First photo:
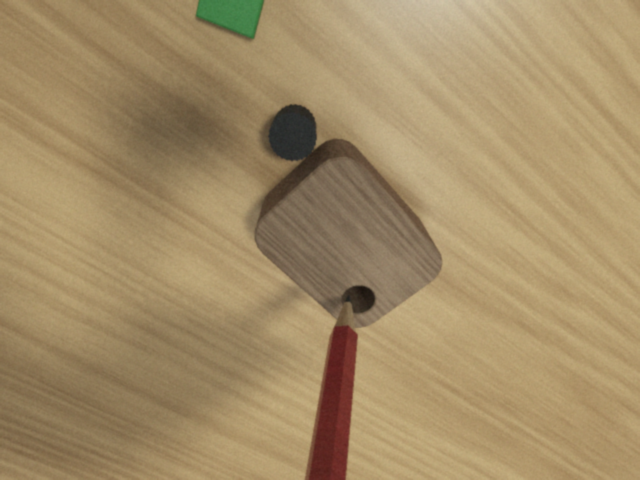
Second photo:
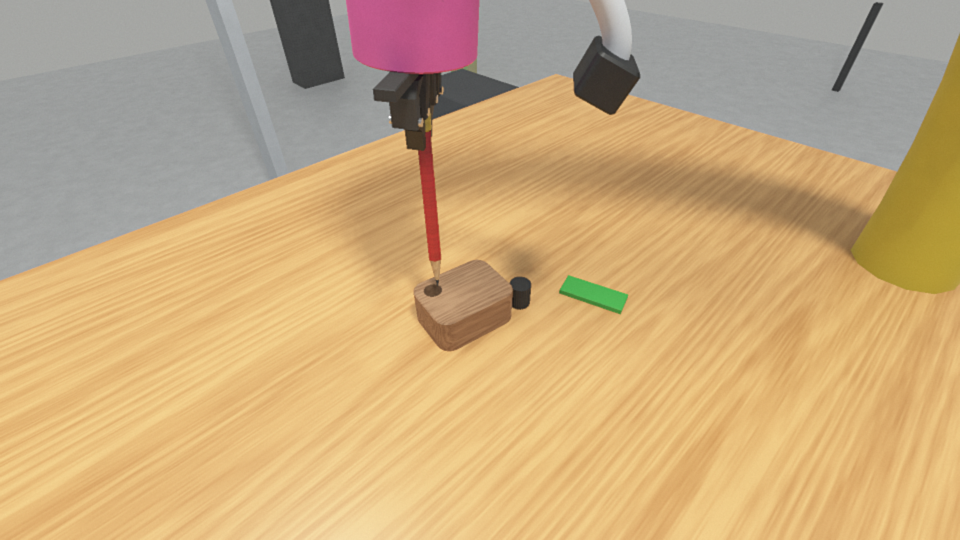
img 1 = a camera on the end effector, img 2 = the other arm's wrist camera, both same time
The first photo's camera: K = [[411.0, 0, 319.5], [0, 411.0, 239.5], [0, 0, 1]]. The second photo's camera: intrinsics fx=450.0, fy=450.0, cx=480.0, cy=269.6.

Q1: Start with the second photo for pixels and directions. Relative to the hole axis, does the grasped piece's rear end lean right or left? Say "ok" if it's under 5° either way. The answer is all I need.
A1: ok

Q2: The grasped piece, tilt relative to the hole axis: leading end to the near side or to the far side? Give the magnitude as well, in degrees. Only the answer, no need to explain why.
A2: near side, 9°

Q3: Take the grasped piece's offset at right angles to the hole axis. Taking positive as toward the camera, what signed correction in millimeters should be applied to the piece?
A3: +3.0 mm

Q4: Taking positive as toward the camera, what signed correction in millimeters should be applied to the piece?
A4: +3.0 mm
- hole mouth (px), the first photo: (358, 300)
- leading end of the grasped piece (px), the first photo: (348, 296)
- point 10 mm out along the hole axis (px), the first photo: (361, 315)
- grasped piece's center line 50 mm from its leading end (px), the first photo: (335, 400)
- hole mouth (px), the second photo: (432, 290)
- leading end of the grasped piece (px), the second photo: (437, 285)
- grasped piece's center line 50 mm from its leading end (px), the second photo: (432, 223)
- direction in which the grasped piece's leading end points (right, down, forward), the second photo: [0.03, 0.85, 0.53]
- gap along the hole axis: 1.2 mm
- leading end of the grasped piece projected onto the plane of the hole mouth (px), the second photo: (437, 286)
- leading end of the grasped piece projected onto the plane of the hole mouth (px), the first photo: (348, 294)
